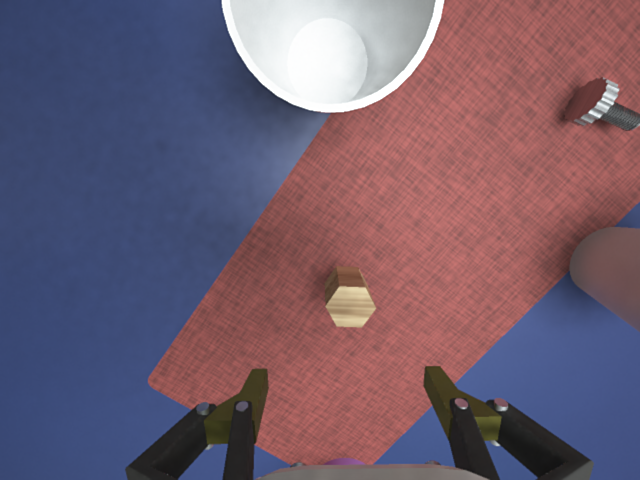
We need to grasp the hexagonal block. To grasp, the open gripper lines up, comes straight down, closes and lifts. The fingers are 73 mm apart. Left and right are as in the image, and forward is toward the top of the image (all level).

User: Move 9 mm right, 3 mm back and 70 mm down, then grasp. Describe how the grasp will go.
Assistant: The fingers miss it, and close on air.

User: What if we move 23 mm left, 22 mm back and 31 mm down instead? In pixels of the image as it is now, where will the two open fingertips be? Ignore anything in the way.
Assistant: (239, 372) and (363, 371)

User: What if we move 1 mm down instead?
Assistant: (268, 377) and (423, 375)
